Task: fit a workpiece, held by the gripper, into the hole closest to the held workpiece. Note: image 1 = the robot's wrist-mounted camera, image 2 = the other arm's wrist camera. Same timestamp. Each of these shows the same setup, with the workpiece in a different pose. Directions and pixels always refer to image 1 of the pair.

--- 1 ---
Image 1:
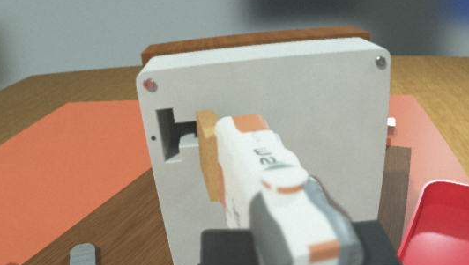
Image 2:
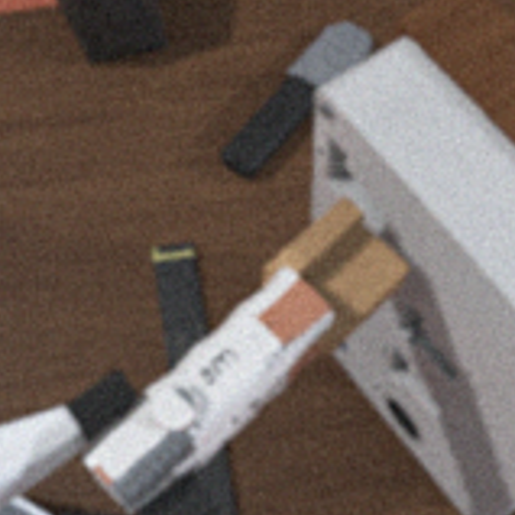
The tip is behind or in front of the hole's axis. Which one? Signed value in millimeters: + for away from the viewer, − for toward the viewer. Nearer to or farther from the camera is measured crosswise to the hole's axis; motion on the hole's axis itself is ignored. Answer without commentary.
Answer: -3.0
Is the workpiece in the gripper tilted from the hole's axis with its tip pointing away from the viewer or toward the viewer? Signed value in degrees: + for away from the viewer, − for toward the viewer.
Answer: 2
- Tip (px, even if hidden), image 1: (227, 134)
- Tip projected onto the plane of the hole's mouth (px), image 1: (226, 128)

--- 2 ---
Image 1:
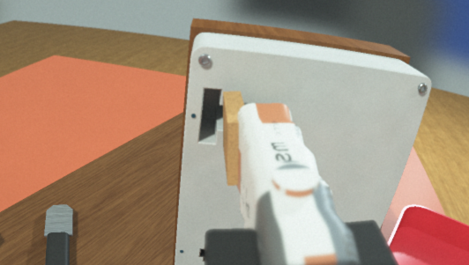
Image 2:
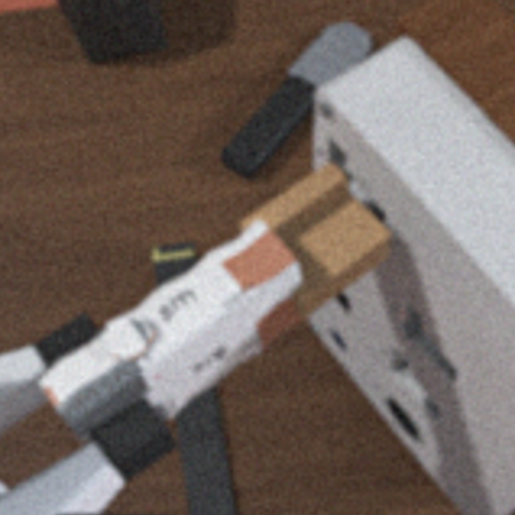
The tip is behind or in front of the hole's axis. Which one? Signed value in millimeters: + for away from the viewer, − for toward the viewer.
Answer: -0.6
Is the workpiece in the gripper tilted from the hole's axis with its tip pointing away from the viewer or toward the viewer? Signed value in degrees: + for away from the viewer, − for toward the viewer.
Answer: -1
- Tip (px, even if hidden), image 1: (252, 117)
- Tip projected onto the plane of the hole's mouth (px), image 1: (251, 113)
